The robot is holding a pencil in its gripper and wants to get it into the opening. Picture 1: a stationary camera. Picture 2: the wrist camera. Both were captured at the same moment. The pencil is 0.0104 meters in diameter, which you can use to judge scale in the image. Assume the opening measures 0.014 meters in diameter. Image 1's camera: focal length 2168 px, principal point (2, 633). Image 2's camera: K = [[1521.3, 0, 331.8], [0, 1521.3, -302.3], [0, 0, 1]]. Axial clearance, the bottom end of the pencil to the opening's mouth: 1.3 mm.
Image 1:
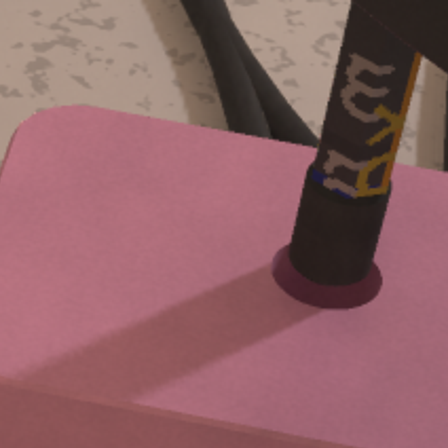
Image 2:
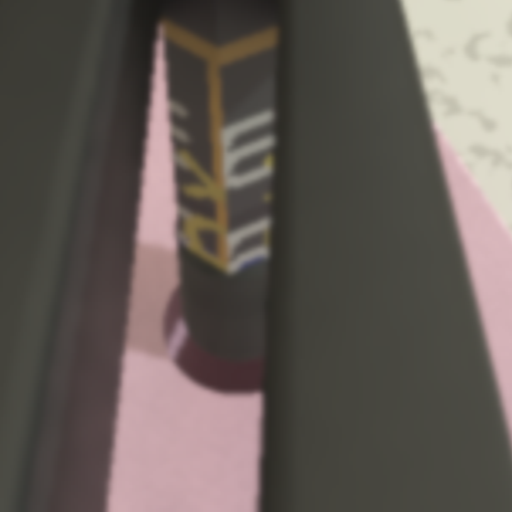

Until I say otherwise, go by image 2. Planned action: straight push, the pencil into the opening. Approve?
Yes. It's lined up and straight, so guide it straight in.
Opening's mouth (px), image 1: (326, 273)
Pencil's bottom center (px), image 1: (328, 265)
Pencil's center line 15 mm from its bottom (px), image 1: (352, 165)
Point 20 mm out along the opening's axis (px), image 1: (358, 139)
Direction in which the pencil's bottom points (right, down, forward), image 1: [-0.08, 0.66, 0.74]
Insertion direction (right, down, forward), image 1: [-0.08, 0.67, 0.74]
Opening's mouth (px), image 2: (241, 320)
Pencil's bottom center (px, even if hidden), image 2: (240, 312)
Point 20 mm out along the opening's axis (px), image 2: (234, 181)
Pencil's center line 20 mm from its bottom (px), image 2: (234, 172)
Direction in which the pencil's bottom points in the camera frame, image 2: [-0.01, 0.81, 0.59]
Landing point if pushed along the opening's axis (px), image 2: (241, 320)
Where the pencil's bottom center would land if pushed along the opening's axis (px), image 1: (326, 273)
